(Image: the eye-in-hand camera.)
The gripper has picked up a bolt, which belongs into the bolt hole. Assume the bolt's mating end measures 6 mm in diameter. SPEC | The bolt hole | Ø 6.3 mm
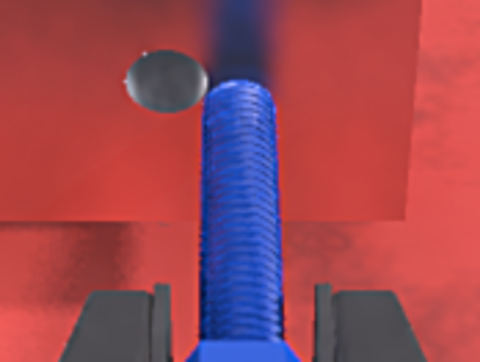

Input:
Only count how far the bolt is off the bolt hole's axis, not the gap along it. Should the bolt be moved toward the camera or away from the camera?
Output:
toward the camera

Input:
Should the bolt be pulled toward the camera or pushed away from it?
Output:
pulled

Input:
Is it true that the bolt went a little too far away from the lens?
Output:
Yes

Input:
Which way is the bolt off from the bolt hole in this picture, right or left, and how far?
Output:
Right, 5.8 mm

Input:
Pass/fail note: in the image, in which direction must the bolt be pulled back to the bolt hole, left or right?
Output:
Left
